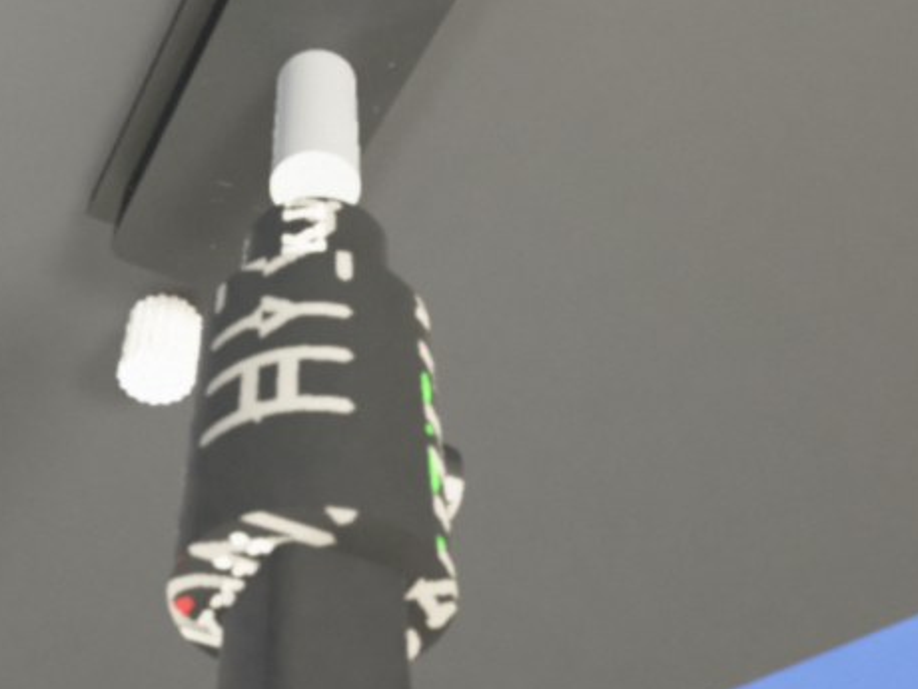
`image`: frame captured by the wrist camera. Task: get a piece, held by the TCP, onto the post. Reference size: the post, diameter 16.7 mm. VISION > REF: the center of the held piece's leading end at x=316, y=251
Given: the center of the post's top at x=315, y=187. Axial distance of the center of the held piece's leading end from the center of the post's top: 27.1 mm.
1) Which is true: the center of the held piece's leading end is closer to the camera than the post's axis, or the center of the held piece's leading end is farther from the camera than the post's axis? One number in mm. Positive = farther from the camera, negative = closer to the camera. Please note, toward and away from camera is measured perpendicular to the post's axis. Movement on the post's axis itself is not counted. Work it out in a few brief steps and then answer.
Leading end at x=316, y=251, post at x=315, y=187
Gap along the axis ≈ 27.1 mm
Pushed straight on, it lands at x=317, y=153
Its miss has a component of 34.4 px closer to the camera
Scale that way ≈ 4.29 px/mm
Offset = 34.4 / 4.29 = 8.0 mm
Answer: -8.0
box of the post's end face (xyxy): [271, 152, 359, 222]
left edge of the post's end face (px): x=271, y=187
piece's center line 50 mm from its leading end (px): x=313, y=516
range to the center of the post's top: 21.5 cm
